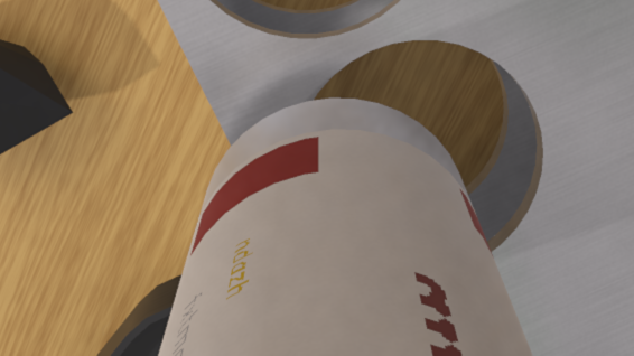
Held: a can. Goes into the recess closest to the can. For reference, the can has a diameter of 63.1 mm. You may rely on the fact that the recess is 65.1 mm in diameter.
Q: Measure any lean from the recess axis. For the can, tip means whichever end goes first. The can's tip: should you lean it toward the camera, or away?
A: away

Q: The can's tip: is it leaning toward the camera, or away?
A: toward

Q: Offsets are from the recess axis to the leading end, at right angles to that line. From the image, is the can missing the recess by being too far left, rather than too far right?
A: Yes

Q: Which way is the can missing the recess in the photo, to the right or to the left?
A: It's missing it to the left.

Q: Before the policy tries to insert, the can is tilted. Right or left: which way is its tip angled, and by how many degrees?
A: Right, 1.8 degrees

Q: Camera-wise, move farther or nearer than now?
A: Nearer
